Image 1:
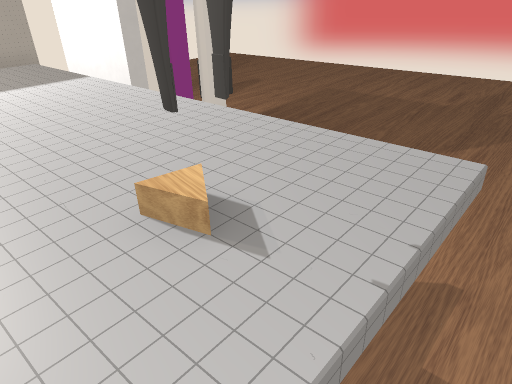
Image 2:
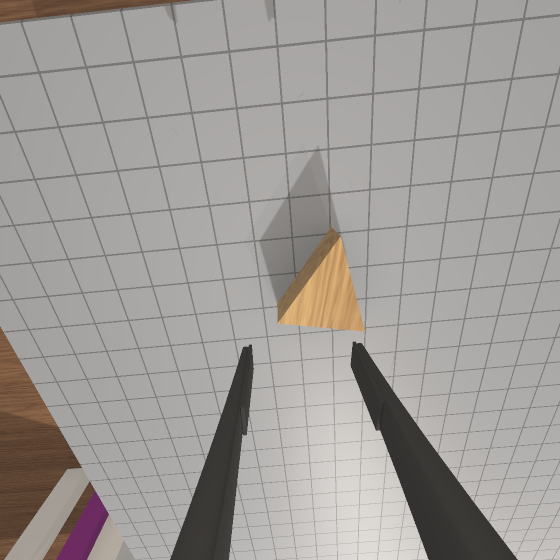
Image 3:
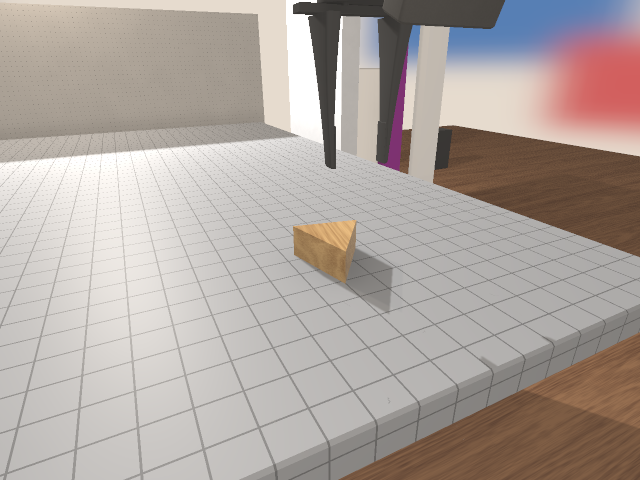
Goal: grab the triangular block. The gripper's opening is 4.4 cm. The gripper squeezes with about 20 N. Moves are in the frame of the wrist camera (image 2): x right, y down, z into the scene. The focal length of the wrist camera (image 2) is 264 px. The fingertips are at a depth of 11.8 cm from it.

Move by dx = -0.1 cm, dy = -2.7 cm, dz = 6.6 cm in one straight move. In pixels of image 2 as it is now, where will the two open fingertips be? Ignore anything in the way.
(260, 290) and (323, 288)

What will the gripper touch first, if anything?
The triangular block

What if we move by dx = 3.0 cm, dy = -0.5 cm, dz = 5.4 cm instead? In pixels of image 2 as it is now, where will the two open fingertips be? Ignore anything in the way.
(308, 324) and (375, 322)

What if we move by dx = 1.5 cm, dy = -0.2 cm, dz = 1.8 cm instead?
(284, 343) and (370, 340)
